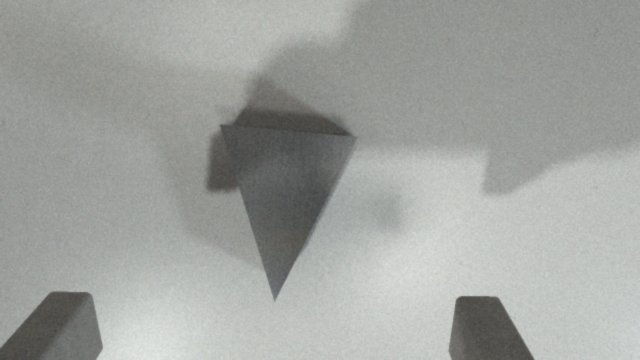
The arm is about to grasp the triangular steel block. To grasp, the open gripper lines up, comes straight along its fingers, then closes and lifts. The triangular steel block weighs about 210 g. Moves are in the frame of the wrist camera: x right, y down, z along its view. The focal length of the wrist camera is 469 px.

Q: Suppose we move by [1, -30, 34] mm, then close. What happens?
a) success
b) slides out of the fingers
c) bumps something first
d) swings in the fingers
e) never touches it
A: b

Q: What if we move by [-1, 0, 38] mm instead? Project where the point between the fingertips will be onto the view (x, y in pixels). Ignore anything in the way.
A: [283, 287]

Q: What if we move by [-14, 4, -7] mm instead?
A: [209, 352]

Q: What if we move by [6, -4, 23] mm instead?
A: [302, 286]

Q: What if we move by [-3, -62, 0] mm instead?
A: [264, 69]

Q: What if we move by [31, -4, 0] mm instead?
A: [400, 306]

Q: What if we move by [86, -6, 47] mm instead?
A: [538, 264]
